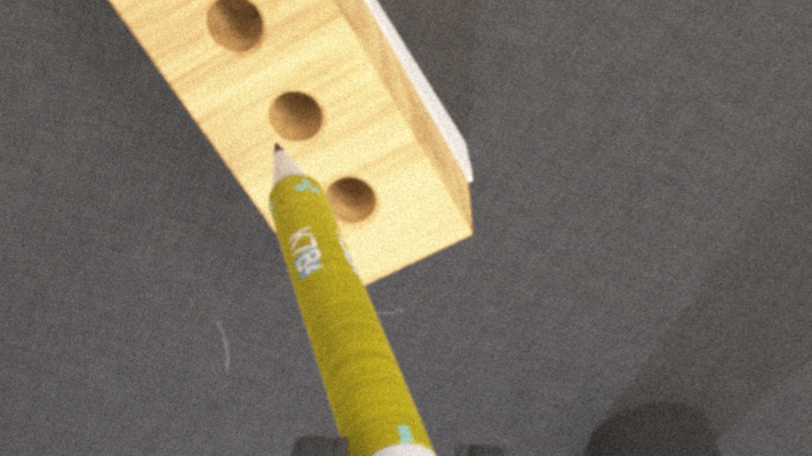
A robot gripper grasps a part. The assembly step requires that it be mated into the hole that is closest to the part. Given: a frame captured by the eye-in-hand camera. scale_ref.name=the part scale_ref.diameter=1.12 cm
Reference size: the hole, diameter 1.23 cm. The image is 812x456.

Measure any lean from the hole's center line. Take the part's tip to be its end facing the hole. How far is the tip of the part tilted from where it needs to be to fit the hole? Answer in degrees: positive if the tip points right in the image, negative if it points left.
-15°
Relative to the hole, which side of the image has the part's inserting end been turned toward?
Left
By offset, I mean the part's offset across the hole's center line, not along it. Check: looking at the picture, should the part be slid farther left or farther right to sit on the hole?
Farther right
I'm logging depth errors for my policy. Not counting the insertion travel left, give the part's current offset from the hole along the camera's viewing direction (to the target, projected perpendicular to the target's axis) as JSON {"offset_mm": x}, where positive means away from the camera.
{"offset_mm": 1.5}
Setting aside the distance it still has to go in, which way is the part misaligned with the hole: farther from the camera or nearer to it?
Farther
